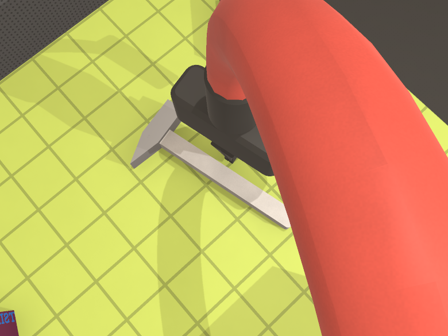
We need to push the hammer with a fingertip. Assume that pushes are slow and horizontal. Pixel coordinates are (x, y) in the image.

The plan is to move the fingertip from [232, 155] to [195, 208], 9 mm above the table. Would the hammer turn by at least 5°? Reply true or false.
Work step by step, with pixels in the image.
In the image, it goes mostly down.
The center of mass is at [167, 136].
The push's line passes right of the center of mass.
Pushing down, right of the center of mass, turns it clockwise.
Answer: true
